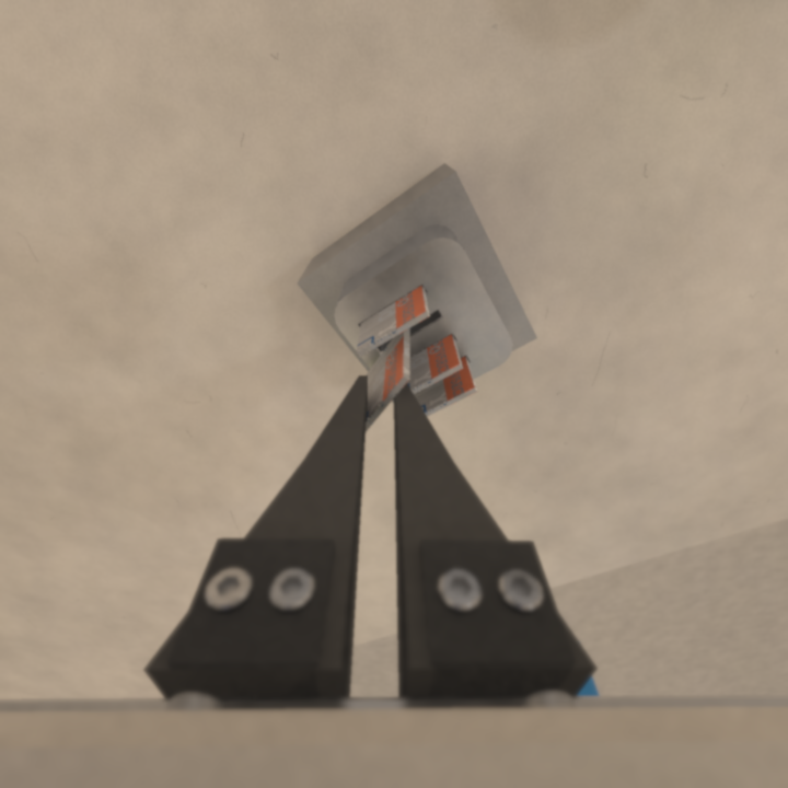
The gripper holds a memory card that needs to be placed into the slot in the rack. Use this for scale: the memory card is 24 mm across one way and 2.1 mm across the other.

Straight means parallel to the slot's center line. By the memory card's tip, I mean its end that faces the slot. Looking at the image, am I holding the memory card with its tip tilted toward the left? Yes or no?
No

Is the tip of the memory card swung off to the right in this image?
Yes.

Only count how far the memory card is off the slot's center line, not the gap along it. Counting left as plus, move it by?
-7 mm

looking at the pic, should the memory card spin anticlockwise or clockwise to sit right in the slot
clockwise

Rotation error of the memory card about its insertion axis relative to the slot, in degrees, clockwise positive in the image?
-23.6

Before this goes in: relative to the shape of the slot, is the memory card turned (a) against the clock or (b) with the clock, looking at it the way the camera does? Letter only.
a

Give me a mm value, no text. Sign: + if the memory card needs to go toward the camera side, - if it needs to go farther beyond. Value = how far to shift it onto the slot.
5

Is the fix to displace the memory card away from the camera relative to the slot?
No

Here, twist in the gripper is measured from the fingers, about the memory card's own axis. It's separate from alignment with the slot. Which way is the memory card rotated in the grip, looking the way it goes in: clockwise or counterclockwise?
clockwise

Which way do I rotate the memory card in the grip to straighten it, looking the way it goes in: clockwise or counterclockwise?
counterclockwise

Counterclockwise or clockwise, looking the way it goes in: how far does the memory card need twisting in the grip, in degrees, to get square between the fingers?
counterclockwise, 31.2 degrees
